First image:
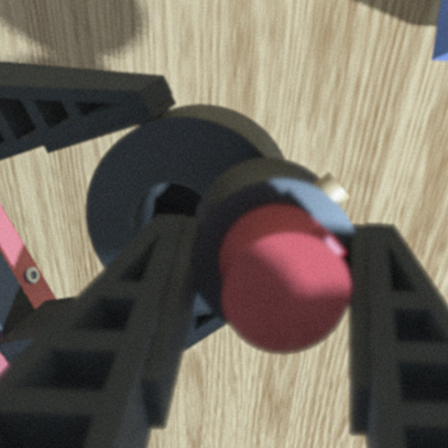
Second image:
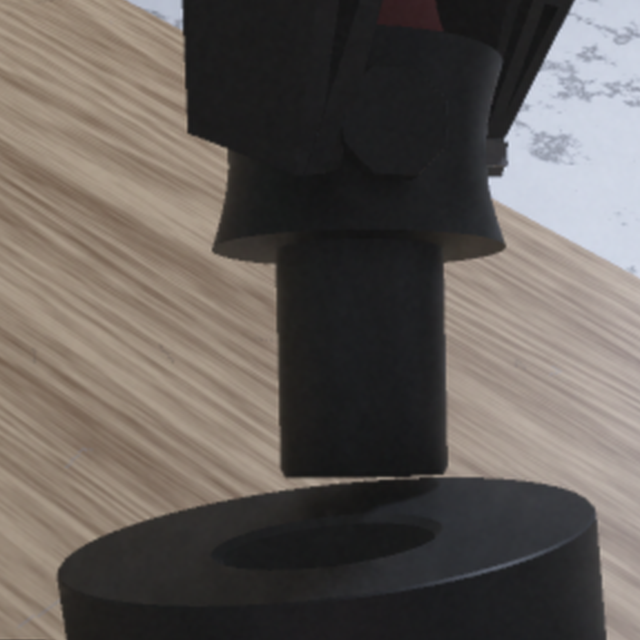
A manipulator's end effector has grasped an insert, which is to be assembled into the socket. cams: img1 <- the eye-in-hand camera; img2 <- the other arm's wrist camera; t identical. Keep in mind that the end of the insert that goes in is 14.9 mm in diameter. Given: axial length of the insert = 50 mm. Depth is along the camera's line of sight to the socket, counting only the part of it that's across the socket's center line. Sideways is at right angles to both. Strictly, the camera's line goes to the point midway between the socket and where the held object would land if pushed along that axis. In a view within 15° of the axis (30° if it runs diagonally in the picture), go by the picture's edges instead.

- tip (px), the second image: [364, 475]
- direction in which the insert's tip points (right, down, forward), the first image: [-0.18, -0.19, 0.96]
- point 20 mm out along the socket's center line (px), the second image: [297, 278]
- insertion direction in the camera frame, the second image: [0.10, 0.98, 0.19]
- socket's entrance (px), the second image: [327, 539]
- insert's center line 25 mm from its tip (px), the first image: [270, 237]
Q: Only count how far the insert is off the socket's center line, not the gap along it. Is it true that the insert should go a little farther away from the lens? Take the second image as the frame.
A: No
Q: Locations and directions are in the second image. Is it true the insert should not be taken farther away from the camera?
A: Yes
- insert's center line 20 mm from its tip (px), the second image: [359, 250]
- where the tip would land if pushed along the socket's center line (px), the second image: [366, 490]
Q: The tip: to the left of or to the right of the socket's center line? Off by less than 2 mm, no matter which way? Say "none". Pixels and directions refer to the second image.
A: right
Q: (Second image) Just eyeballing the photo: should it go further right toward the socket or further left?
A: It should go further left.
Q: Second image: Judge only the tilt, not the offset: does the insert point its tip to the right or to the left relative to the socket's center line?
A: left
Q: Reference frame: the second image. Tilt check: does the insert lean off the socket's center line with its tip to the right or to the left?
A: left
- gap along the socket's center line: 1.4 mm
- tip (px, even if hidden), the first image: [259, 199]
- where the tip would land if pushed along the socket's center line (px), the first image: [259, 197]
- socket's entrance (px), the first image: [172, 222]
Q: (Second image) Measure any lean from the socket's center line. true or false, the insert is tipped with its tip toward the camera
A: true
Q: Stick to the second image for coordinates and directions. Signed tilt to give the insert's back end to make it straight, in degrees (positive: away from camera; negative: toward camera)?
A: -8°
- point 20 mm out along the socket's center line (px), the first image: [149, 254]
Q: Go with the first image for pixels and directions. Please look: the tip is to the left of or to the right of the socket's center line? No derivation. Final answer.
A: right
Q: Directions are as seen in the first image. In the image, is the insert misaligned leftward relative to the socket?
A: No
